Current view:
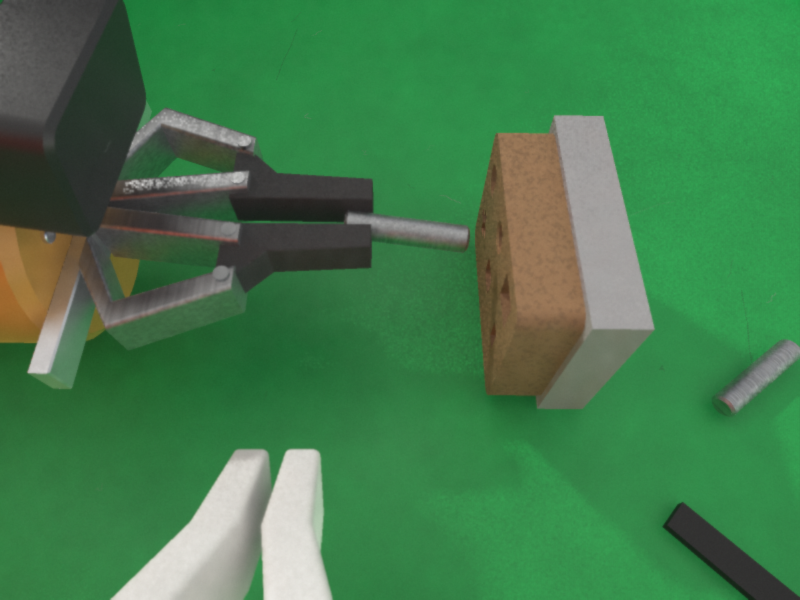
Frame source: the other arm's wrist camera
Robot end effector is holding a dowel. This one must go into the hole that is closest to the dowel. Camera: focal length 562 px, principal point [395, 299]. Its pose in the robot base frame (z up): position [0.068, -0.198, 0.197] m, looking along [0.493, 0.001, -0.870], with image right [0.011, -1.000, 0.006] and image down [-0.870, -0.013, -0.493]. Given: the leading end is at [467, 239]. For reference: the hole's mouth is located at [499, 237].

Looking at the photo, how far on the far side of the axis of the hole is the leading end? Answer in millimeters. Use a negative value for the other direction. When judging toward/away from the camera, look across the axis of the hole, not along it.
1

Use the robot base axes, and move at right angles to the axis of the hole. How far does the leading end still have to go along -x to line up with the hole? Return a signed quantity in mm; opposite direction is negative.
0

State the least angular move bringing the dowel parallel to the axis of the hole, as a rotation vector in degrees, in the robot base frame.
[-6, 0, 3]

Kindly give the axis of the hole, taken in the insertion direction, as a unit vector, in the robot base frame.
[0.00, -1.00, 0.00]

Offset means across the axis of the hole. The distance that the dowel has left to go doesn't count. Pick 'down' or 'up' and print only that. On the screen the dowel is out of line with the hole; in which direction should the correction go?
up

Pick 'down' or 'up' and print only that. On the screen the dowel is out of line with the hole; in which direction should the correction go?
up

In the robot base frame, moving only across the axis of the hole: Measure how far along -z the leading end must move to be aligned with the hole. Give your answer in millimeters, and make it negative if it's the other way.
-1

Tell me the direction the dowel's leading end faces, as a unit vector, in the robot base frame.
[-0.06, -0.99, -0.11]

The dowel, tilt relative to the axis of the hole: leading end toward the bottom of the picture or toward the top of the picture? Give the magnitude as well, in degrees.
6° down

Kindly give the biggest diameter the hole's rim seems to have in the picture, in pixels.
29

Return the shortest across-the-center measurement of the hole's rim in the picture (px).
5

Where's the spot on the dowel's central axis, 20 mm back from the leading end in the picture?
[406, 231]

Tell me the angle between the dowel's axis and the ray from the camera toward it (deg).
80

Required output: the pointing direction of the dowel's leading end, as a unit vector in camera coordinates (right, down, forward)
[0.99, 0.12, 0.07]

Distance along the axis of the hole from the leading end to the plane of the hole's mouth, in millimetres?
10 mm

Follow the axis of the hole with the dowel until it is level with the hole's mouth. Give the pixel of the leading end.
[498, 239]

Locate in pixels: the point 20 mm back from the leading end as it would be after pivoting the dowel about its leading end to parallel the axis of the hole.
[405, 238]

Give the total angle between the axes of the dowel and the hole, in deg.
7
